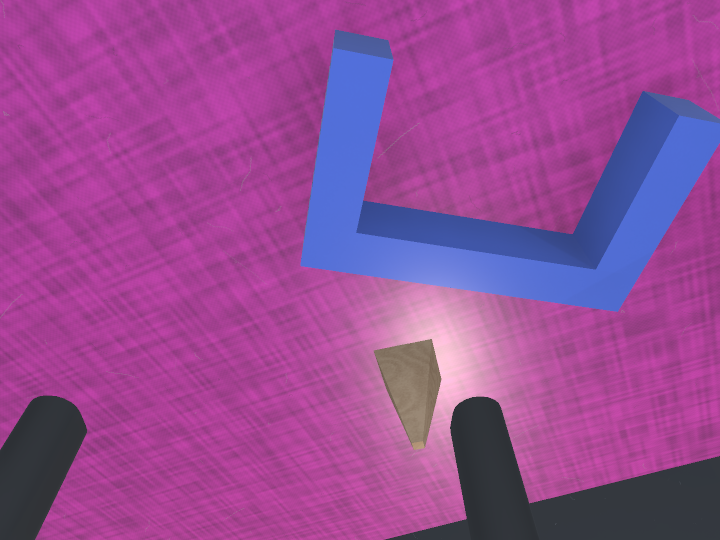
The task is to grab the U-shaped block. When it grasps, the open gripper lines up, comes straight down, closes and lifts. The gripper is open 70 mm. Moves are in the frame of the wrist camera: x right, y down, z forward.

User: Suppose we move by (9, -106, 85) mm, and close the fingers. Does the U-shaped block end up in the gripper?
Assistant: Yes
